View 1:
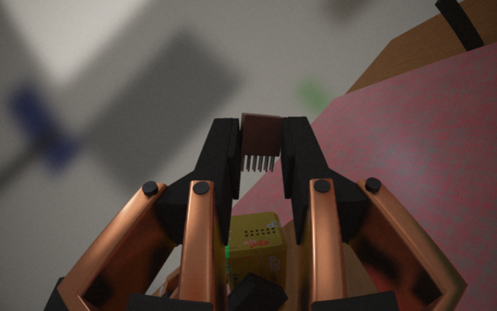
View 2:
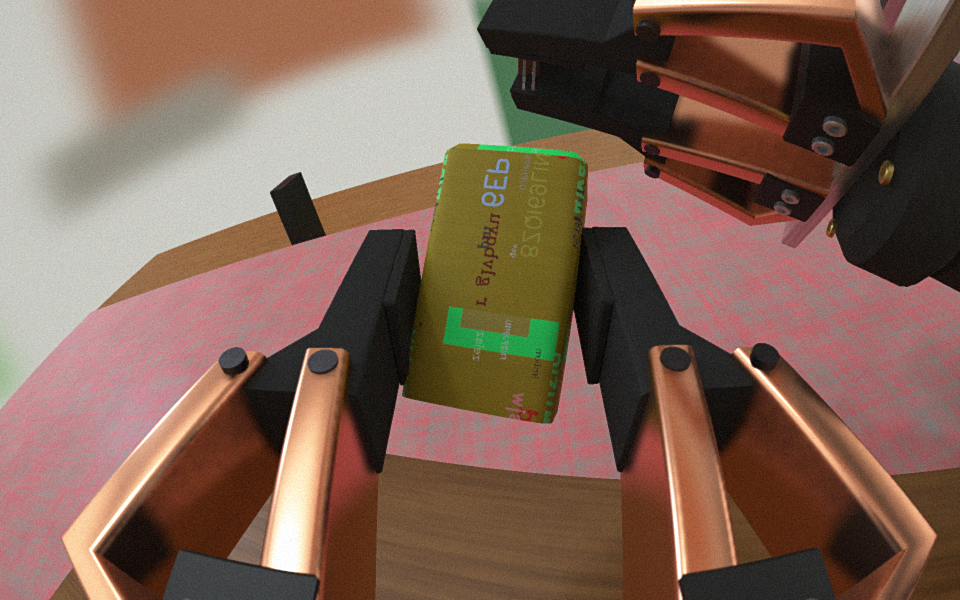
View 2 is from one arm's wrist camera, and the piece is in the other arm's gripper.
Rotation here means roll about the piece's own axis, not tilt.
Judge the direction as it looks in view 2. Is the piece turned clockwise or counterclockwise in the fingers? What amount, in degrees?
clockwise, 16 degrees

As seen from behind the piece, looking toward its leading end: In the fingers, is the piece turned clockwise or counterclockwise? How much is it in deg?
counterclockwise, 16 degrees

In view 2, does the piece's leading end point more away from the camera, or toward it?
toward

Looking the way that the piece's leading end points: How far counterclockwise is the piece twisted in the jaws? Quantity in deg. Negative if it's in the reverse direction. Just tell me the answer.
16
